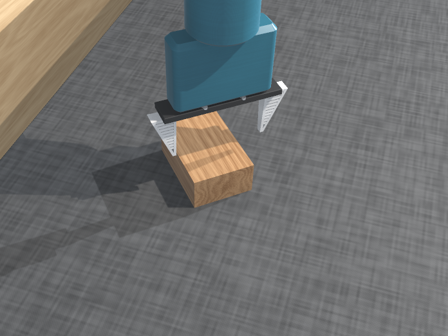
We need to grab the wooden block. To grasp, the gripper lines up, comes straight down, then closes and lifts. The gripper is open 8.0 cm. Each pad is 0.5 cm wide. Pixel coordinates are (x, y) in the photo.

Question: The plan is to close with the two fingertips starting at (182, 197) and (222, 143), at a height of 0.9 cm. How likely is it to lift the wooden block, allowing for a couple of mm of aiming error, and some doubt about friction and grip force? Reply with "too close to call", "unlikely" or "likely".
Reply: unlikely
